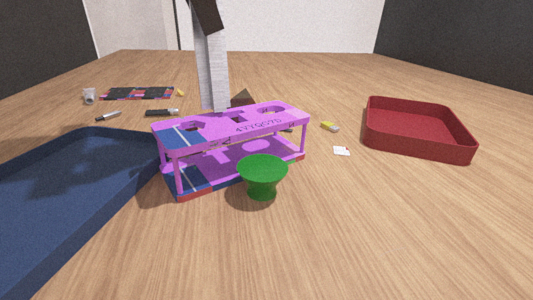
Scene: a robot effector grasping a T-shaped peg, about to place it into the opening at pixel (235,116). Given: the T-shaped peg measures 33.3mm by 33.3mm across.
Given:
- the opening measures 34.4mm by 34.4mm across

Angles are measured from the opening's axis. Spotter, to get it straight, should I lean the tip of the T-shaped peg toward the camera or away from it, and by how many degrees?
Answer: Away from the camera, 9.3°
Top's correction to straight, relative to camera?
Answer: 9.3° toward the camera.
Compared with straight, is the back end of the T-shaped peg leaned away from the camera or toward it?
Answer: Away from the camera
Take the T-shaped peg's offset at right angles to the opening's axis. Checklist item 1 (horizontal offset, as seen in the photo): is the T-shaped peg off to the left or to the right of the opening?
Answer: Left
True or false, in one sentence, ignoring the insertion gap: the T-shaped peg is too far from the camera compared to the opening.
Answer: True, it is too far from the camera.
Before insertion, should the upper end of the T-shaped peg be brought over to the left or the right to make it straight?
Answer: right
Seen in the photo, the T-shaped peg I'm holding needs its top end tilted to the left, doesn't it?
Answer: No
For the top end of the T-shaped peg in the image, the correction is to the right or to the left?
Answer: right
